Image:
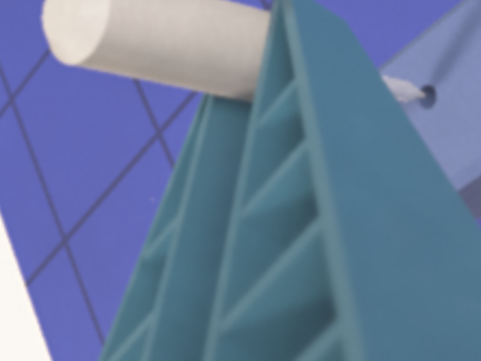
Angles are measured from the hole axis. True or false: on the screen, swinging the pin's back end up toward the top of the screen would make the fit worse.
True

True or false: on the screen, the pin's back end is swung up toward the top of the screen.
True
